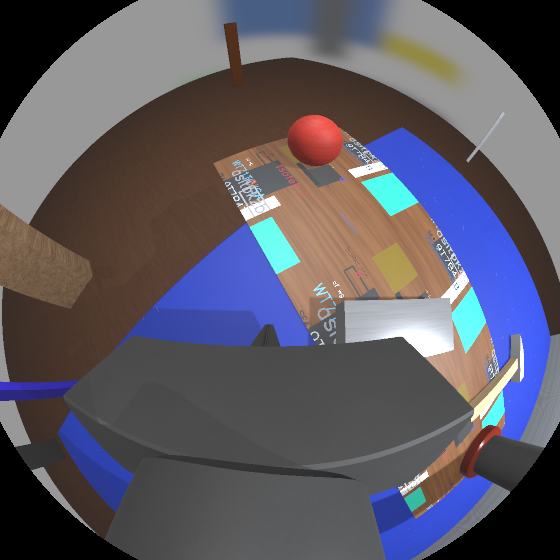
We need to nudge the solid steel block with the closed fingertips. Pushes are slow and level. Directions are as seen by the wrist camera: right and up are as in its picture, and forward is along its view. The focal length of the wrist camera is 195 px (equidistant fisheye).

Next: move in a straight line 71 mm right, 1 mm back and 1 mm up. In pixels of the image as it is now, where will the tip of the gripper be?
[355, 324]

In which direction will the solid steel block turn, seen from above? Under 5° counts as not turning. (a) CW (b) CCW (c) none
c
